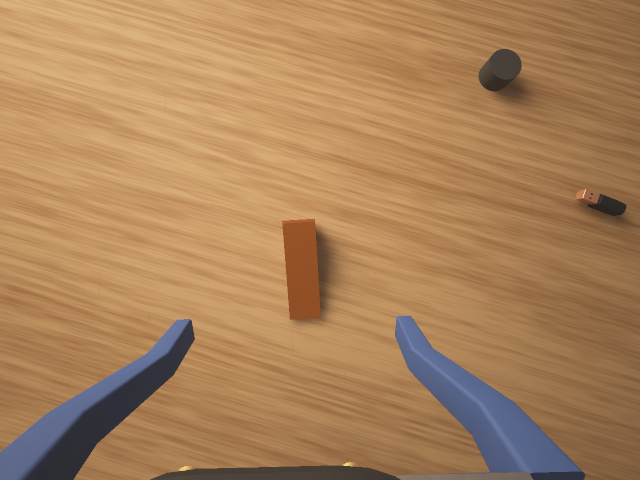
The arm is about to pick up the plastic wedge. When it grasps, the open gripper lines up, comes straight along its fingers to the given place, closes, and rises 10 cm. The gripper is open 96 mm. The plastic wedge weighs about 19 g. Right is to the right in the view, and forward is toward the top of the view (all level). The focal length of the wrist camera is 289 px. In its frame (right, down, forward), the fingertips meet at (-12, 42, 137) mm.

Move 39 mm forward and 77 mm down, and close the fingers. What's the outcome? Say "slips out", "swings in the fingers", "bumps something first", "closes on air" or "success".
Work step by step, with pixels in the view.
Open fingertips: (239, 254) and (366, 252)
Their height above the table: 10 mm
Way in: clear.
The fingers overlap it by 7 mm from their tips.
Width at the pads: 23 mm
Once gripped, the pads press on it head-on.
Weight: about 19 g
Center of mass: (301, 258)
The pads can hold that.
Answer: success
